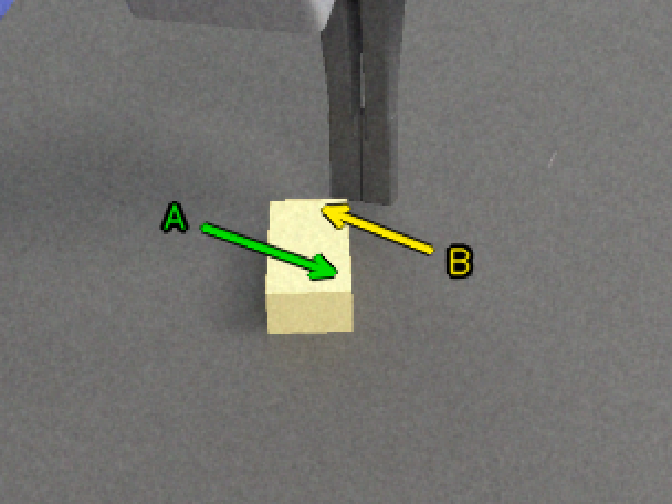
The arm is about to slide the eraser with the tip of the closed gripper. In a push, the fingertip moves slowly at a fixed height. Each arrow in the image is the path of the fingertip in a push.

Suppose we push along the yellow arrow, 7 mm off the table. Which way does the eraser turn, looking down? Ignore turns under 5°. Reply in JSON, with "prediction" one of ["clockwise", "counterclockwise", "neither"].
{"prediction": "counterclockwise"}
